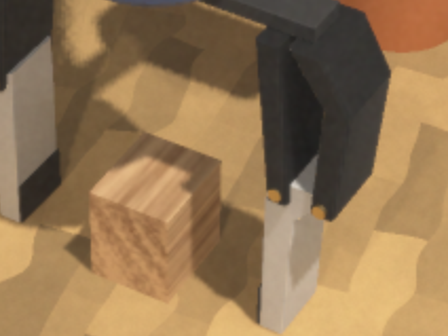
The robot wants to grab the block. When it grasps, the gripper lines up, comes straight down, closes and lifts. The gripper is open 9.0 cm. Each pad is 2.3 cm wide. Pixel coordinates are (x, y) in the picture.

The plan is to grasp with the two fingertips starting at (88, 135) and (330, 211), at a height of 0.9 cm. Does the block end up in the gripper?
No
